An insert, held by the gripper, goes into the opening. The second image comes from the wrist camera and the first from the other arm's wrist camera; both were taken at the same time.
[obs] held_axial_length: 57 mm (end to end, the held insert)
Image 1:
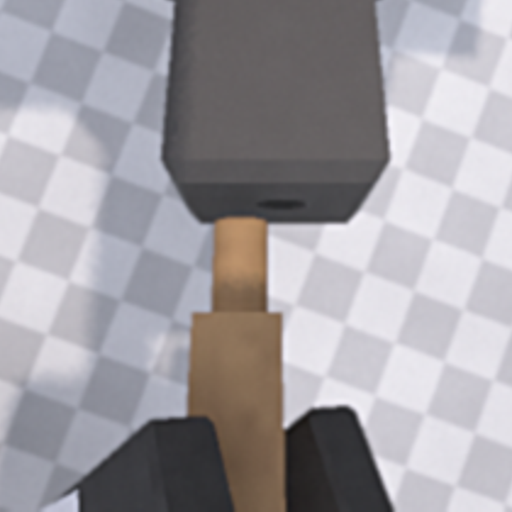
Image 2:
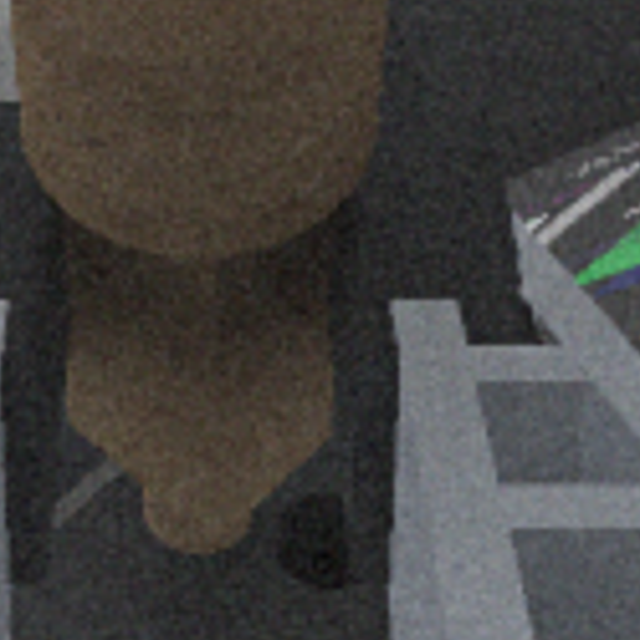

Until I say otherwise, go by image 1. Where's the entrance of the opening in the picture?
[282, 204]
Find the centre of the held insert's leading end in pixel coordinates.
[241, 222]
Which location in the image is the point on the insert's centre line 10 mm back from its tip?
[238, 350]
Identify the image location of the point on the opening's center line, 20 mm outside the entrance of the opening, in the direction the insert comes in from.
[285, 458]
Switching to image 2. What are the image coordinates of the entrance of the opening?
[329, 540]
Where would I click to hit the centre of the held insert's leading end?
[198, 508]
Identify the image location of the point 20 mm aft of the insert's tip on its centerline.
[198, 272]
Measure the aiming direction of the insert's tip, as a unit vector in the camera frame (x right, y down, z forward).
[0.00, 0.55, 0.84]
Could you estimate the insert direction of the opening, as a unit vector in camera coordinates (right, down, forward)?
[0.00, 0.55, 0.84]
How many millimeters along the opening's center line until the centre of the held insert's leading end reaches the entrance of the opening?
2.4 mm
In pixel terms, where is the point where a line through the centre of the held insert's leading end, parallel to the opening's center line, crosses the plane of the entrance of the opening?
[198, 532]
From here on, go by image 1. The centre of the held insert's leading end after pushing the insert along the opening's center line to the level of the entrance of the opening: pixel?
[241, 194]
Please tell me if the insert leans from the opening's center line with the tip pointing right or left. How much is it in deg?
0°
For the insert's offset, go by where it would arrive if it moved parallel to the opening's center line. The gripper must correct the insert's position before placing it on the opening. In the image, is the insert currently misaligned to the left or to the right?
To the left
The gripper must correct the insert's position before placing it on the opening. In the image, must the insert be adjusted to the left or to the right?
To the right
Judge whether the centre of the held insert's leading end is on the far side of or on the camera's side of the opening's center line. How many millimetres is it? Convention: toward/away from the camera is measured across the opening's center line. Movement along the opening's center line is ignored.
4.7 mm to the camera's side
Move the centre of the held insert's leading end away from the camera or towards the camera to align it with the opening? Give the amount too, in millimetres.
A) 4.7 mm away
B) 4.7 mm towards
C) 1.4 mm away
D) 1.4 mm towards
A
